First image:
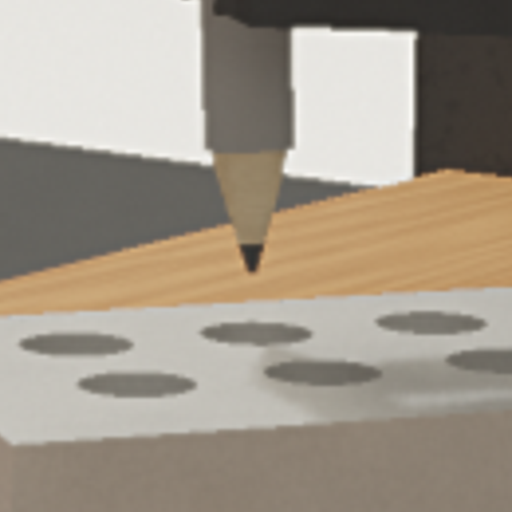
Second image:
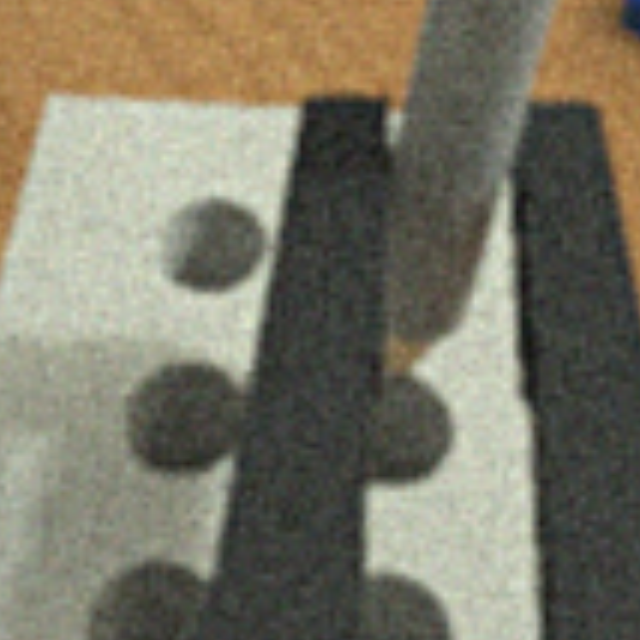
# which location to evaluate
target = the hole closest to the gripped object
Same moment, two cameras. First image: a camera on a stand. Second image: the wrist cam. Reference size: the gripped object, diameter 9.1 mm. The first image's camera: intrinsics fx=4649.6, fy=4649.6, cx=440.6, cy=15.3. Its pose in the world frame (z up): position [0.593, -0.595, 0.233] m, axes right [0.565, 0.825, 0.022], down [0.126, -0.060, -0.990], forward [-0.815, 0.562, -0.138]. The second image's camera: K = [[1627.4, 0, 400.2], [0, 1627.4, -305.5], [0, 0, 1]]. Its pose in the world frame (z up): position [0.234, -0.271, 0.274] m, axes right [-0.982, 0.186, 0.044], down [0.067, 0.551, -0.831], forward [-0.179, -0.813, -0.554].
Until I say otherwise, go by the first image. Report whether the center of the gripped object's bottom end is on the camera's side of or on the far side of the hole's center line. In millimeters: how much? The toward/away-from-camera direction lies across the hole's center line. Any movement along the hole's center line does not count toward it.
0.2 mm to the camera's side

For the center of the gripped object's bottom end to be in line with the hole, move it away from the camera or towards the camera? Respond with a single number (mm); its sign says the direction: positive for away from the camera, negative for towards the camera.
0.2
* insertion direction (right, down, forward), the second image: [-0.04, 0.83, 0.55]
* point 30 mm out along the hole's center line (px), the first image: (261, 32)
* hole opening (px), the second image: (392, 427)
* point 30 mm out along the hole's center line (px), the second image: (407, 208)
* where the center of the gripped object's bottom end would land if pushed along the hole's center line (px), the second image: (392, 421)
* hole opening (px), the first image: (256, 333)
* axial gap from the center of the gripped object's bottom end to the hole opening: 6.0 mm
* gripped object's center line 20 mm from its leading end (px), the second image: (431, 236)
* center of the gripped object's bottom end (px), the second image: (395, 381)

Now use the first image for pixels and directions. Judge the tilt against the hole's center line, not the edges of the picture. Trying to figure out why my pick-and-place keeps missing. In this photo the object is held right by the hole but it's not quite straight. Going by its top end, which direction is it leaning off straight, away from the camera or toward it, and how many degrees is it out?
Away from the camera, 5.6°

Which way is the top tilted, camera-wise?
Away from the camera.
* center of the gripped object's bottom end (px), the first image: (252, 273)

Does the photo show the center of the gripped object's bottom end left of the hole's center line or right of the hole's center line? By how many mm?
0.5 mm left
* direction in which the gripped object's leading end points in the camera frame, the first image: [0.02, 1.00, 0.04]
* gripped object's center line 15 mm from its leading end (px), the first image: (248, 121)
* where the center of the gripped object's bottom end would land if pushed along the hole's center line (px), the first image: (251, 333)
